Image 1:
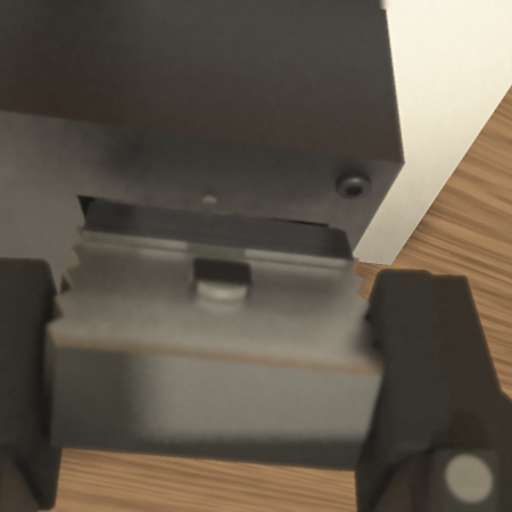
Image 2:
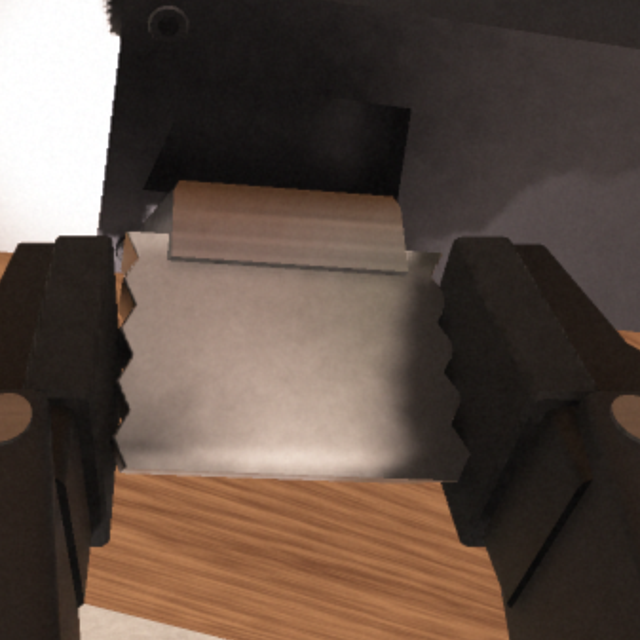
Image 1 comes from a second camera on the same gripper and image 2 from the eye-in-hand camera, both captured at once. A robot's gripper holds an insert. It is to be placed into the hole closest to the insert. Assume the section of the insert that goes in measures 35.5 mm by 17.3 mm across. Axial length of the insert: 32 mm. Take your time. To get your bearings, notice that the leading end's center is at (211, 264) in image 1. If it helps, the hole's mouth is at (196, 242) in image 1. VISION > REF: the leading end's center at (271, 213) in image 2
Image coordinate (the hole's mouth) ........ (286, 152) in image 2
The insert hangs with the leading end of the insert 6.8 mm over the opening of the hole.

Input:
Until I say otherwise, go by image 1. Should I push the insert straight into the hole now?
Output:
Not yet. Tilt the insert's rear end 29° to the far side, pivoting on its leading end. Twist it 2° clockwise, as seen from its rear end. Shift the insert 2.3 mm left and 5.2 mm to the far side. Then guide it straight in.

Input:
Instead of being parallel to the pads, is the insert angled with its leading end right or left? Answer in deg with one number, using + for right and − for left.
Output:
-2

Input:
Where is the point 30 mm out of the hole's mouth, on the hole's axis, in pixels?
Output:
(187, 435)

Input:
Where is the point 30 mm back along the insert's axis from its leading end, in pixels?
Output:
(213, 402)

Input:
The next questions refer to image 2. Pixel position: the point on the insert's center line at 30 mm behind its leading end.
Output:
(278, 460)

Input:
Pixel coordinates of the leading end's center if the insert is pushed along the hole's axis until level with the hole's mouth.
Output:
(266, 183)

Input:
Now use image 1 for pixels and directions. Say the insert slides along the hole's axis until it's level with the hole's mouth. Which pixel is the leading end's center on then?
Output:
(212, 224)

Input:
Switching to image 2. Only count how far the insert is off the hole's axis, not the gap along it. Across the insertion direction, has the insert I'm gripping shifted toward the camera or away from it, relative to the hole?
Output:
It has shifted away from the camera.

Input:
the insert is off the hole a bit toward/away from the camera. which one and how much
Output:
away, 4.4 mm
